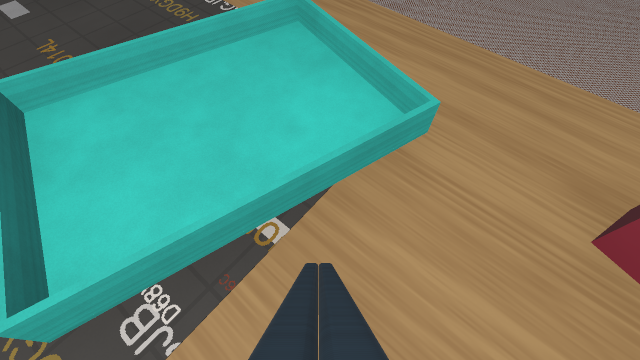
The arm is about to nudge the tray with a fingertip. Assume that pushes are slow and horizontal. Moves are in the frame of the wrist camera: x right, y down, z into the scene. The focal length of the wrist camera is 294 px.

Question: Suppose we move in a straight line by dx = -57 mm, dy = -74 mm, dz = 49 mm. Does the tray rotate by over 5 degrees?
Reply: No.
